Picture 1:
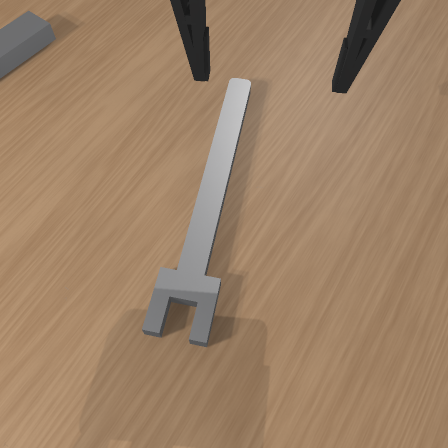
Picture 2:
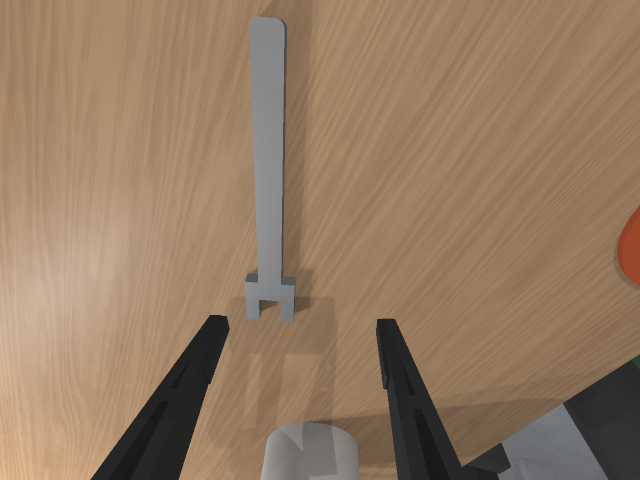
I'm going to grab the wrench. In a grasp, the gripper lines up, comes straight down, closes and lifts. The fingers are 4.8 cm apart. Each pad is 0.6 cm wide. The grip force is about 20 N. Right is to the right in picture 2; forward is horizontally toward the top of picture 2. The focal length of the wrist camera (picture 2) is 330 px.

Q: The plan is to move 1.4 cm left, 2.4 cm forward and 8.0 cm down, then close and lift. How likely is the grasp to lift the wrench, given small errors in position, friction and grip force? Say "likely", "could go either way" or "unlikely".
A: could go either way

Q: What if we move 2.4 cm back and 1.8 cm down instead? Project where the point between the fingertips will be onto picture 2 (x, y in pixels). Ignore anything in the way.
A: [307, 332]

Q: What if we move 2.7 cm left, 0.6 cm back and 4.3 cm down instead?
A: [249, 257]
